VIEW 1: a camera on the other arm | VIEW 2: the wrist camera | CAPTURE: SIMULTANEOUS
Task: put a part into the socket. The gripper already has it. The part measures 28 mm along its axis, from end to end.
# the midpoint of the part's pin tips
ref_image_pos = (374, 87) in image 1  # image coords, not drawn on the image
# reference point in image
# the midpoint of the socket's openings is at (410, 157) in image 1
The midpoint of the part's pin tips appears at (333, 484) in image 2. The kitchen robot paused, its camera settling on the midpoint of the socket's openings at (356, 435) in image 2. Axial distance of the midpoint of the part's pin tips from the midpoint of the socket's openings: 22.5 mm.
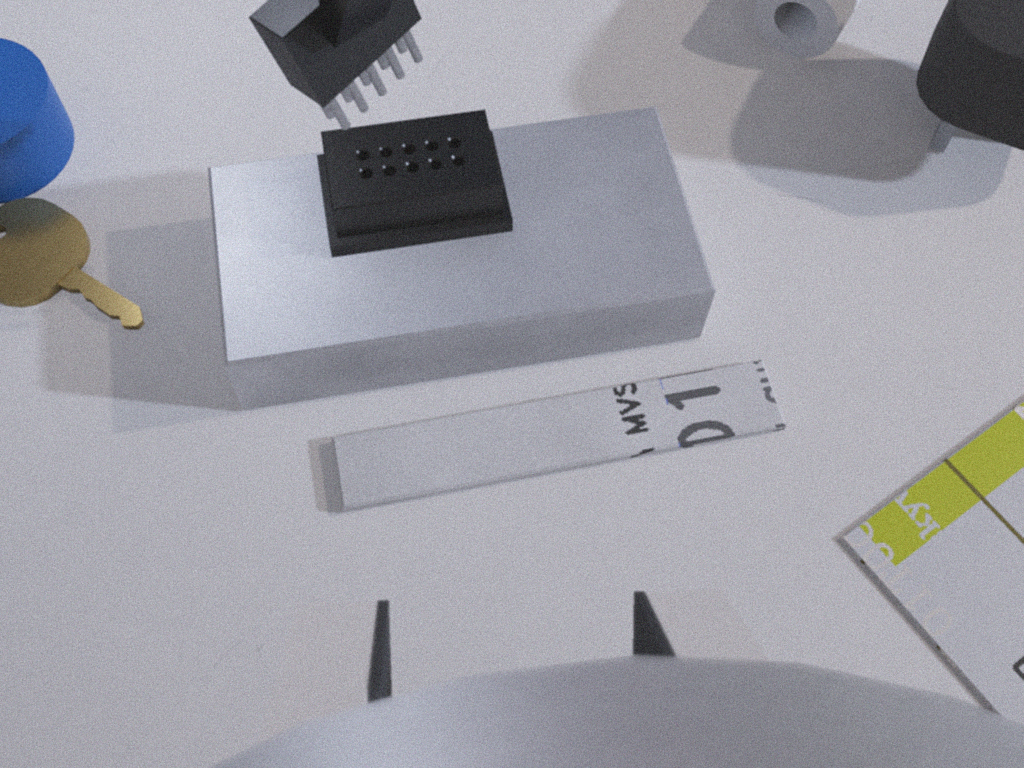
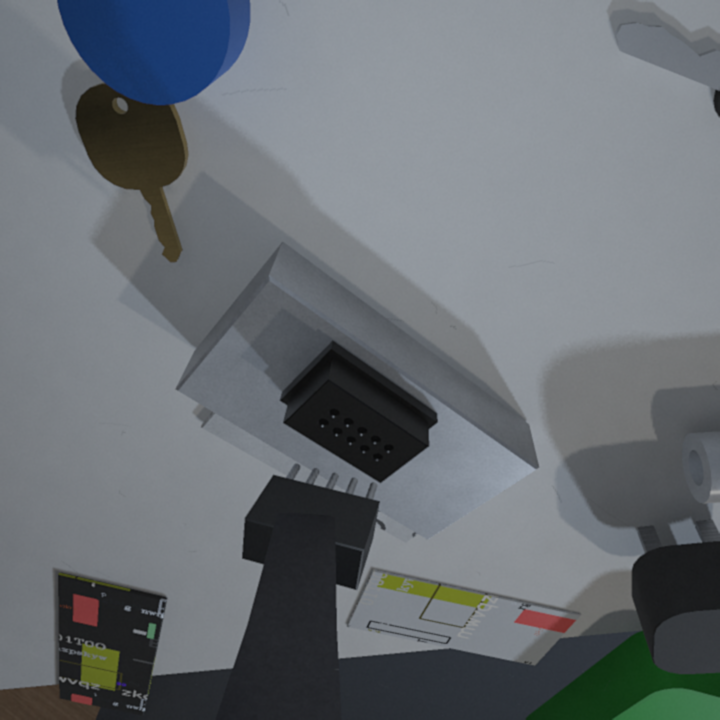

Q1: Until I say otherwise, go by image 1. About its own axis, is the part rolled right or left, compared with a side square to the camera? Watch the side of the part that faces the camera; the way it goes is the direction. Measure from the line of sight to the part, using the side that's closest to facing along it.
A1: Right
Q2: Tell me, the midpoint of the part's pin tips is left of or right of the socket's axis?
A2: Left
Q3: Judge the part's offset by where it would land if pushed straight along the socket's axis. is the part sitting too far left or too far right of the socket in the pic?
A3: too far left
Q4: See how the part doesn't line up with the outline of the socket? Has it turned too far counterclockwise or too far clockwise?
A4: counterclockwise
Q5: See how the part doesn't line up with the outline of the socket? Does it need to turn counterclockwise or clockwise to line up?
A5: clockwise
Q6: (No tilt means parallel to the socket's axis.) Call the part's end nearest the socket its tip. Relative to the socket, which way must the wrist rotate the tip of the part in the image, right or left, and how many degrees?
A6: Left, 16 degrees
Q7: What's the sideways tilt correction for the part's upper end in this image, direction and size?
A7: Right, 16°
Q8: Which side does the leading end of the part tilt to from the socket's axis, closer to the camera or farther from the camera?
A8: Closer
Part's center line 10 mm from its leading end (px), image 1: (355, 51)
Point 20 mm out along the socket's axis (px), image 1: (404, 95)
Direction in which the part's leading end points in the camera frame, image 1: [0.27, 0.48, 0.83]
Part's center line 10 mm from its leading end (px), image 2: (323, 507)
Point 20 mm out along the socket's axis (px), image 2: (350, 488)
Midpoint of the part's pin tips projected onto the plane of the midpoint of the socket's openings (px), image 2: (342, 424)
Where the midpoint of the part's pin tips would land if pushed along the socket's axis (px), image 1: (383, 158)
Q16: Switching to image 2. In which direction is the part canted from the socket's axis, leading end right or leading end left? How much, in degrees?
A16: Right, 10 deg
